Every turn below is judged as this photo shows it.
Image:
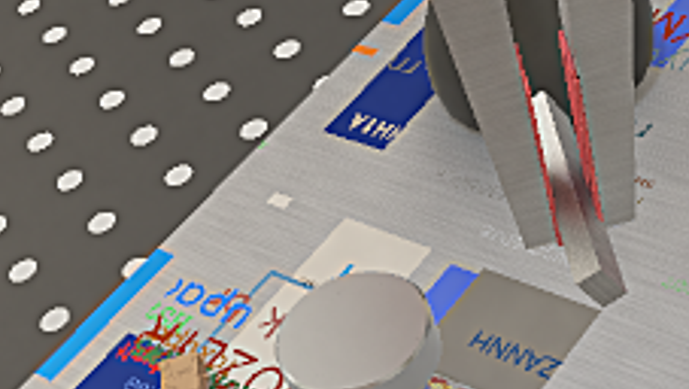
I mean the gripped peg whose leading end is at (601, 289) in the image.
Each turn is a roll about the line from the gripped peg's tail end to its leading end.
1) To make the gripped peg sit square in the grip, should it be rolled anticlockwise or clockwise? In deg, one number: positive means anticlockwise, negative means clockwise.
-25
